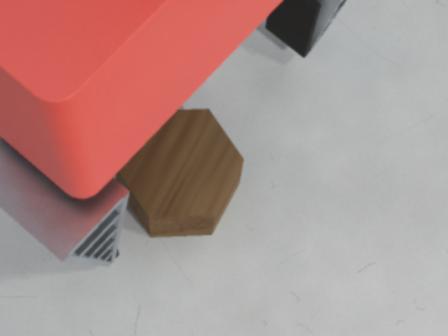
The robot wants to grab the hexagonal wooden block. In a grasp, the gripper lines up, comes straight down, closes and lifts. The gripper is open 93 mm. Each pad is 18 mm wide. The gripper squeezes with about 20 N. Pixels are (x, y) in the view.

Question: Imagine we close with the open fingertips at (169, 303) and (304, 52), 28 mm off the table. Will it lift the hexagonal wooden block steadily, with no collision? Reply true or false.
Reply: false
